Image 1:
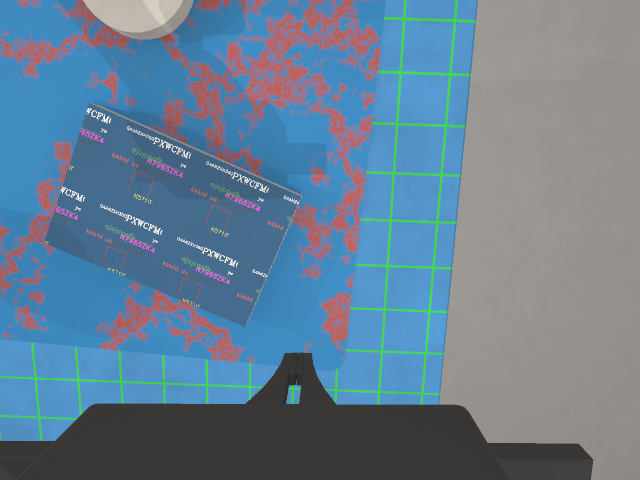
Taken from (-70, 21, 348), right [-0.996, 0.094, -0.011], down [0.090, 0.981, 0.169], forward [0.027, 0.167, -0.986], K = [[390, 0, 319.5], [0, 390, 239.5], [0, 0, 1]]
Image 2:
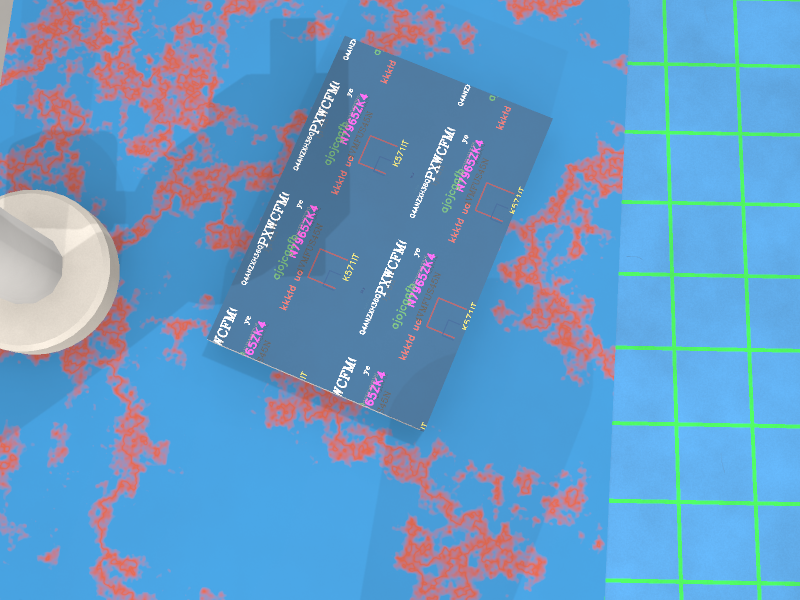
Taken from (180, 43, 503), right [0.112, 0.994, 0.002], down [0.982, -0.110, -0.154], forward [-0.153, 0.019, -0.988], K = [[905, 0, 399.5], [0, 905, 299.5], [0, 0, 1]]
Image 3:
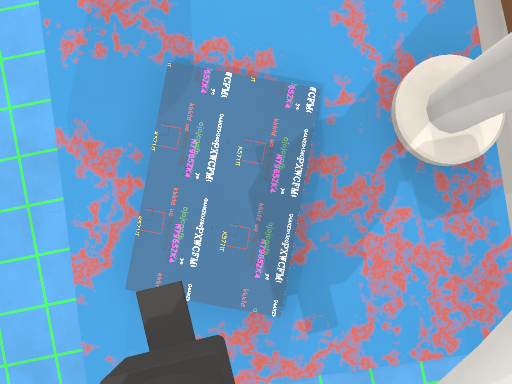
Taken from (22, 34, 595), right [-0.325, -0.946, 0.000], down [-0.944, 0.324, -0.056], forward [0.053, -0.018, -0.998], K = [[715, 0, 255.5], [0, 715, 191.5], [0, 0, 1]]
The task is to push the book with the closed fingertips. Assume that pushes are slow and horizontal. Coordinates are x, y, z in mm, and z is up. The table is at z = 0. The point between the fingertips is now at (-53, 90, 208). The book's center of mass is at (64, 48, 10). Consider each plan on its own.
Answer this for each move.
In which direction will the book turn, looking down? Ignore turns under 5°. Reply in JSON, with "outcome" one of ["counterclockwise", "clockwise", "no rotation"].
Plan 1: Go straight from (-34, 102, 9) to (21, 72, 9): {"outcome": "no rotation"}
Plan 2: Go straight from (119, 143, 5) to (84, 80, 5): {"outcome": "no rotation"}
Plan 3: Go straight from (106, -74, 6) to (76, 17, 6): {"outcome": "counterclockwise"}
